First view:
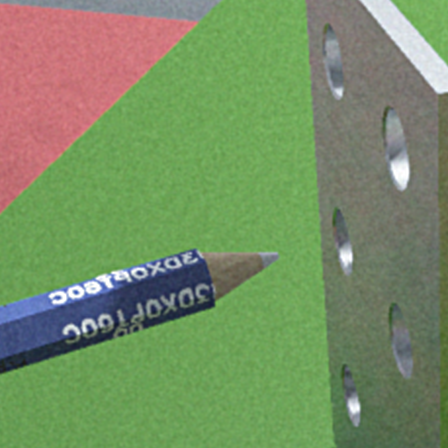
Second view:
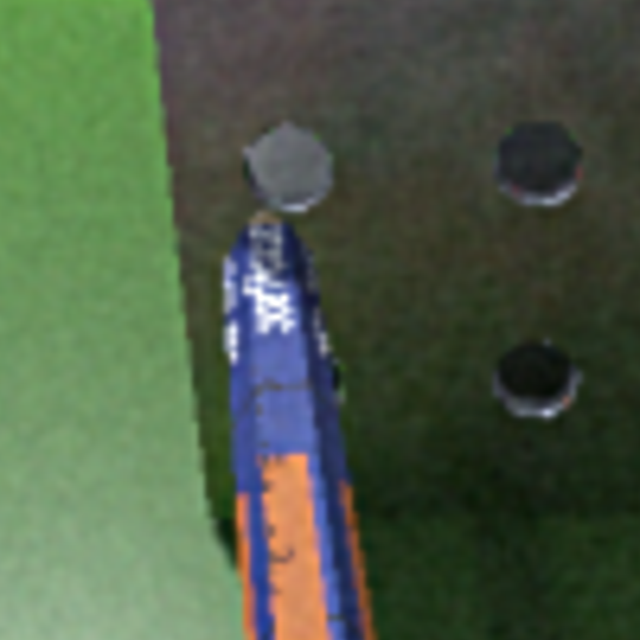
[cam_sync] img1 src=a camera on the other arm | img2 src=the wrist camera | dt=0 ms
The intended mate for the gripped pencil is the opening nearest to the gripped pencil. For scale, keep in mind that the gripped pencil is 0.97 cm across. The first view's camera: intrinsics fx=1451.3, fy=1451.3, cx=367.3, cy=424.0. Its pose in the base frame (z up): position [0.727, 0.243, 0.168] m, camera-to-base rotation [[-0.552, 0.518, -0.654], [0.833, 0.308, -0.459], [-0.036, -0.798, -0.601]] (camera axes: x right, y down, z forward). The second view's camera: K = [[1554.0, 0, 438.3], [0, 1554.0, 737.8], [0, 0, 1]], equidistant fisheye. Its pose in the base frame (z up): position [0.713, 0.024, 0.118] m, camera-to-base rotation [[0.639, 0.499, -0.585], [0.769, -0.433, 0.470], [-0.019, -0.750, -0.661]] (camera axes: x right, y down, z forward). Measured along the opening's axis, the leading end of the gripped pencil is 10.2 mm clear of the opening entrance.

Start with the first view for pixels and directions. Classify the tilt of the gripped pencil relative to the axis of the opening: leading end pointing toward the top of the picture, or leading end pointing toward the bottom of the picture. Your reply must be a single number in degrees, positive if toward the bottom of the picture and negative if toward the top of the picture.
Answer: -6.4
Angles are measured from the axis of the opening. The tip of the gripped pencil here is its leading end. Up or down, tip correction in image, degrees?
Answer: Down 6.4°
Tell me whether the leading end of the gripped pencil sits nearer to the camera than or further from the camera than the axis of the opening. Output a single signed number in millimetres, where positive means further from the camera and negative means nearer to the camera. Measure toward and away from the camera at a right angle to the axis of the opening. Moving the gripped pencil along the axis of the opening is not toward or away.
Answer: +2.6
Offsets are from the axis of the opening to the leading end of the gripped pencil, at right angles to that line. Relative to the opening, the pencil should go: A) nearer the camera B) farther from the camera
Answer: A
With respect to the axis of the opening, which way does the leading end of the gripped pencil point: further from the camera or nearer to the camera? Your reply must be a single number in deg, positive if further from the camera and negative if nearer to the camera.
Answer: +5.2
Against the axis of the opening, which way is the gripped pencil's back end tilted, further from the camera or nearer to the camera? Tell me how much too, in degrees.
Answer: 5.2° nearer
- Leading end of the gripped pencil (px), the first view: (278, 255)
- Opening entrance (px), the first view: (342, 241)
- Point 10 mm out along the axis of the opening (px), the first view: (281, 252)
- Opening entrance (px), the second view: (288, 168)
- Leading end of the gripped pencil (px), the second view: (264, 212)
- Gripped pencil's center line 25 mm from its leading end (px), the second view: (274, 312)
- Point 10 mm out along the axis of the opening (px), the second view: (281, 198)
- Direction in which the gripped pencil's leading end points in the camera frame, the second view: [-0.14, -0.69, 0.71]
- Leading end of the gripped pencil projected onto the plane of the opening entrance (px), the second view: (272, 181)
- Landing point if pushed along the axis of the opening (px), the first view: (339, 244)
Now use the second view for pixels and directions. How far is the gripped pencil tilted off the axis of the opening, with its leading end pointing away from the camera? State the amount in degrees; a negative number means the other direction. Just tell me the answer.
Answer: -0.5
